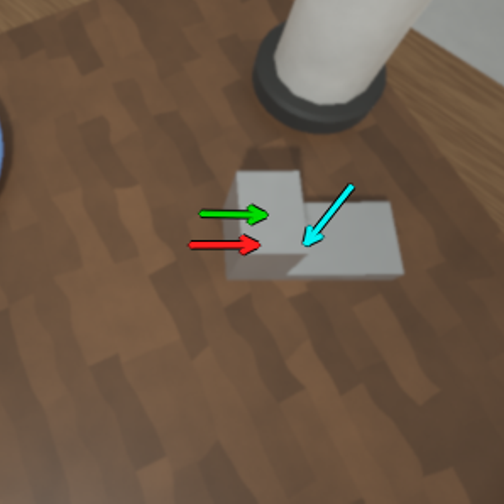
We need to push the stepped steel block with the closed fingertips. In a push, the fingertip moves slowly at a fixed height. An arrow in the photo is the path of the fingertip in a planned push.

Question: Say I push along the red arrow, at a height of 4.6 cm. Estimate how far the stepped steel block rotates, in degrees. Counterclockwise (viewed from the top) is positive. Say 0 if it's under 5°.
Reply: 13
